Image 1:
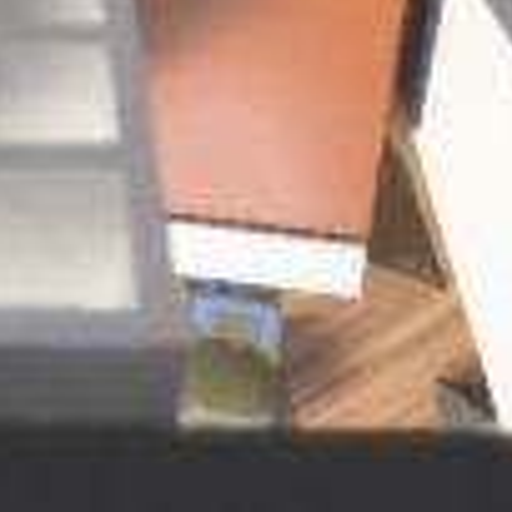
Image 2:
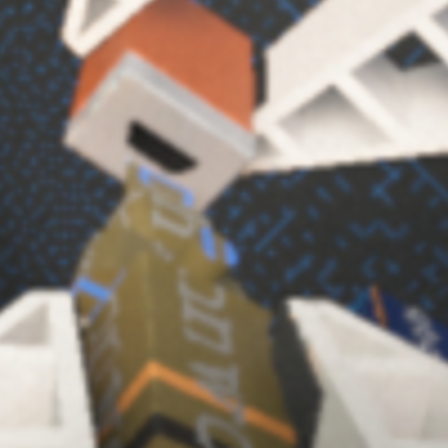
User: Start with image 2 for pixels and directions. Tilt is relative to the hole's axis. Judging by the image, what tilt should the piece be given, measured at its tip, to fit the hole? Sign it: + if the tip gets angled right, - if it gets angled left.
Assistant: 6°
